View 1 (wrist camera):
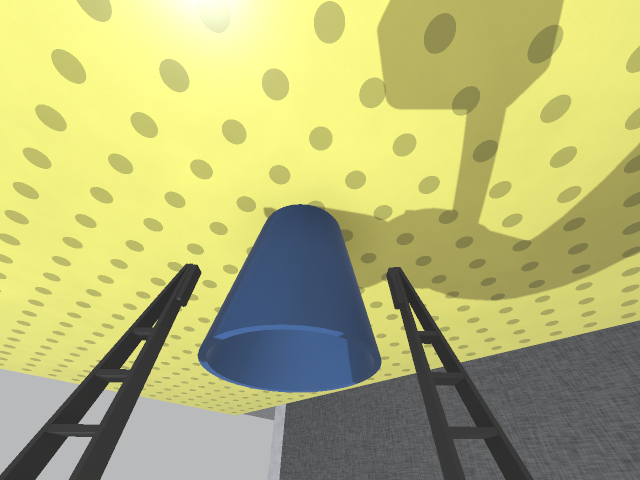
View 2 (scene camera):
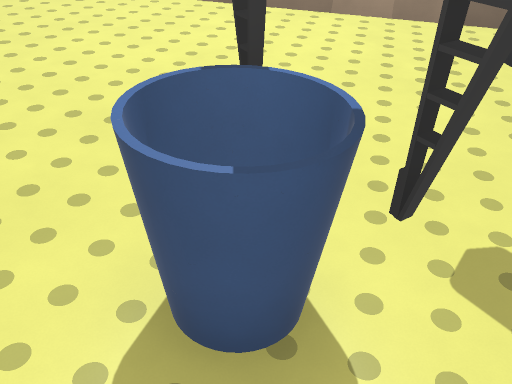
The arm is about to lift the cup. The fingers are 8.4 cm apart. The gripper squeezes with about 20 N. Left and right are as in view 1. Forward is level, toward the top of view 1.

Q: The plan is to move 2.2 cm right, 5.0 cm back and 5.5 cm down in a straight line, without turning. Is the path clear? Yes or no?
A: No
